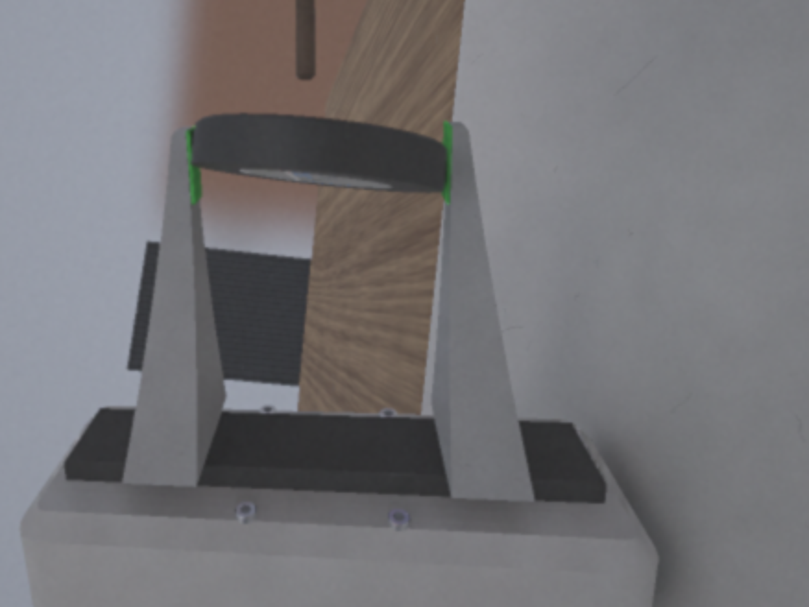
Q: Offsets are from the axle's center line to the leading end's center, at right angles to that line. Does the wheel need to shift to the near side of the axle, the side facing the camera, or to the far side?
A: near
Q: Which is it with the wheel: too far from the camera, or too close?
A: Too far from the camera, 10.3 mm.
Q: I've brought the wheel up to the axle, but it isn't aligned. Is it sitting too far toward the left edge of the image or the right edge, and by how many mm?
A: The right edge, 3.1 mm
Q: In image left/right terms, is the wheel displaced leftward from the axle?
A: No
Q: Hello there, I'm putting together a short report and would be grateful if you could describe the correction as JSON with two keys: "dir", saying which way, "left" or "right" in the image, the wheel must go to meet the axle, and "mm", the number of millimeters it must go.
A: {"dir": "left", "mm": 3.1}
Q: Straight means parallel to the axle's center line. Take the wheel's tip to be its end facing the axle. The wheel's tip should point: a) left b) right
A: a
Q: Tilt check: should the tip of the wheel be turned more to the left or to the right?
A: left
